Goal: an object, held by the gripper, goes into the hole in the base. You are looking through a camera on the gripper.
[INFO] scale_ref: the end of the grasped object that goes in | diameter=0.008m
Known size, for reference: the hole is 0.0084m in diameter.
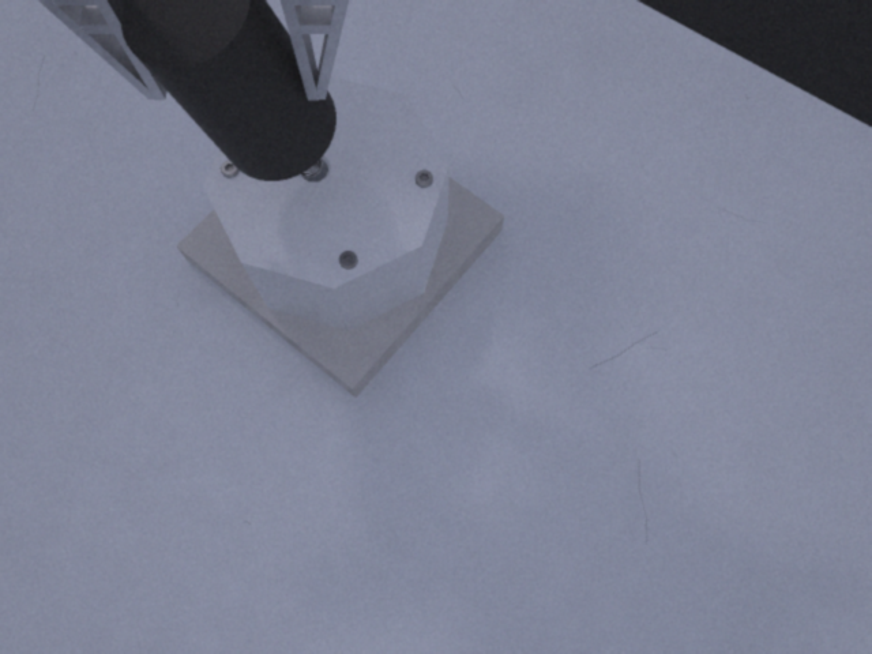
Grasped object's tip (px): (310, 165)
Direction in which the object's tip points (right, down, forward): [0.18, 0.22, 0.96]
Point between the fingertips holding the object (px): (237, 90)
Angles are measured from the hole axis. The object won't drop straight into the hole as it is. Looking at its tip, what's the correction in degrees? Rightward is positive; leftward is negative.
-12°
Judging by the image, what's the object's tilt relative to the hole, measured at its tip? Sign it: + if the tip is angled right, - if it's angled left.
12°
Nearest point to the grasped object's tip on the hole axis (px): (310, 157)
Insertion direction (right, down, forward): [0.00, 0.34, 0.94]
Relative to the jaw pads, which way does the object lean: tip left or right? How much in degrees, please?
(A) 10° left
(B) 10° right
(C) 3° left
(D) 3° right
B
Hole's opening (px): (313, 168)
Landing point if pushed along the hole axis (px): (313, 176)
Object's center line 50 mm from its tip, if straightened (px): (275, 46)
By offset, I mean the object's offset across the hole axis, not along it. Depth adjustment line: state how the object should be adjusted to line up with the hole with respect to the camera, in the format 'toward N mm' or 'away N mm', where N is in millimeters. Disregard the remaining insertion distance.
away 3 mm
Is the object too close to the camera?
Yes.
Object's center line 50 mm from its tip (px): (235, 70)
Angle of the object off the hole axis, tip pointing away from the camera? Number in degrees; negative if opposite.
3
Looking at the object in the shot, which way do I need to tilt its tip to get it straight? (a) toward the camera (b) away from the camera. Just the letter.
a
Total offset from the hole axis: 3 mm
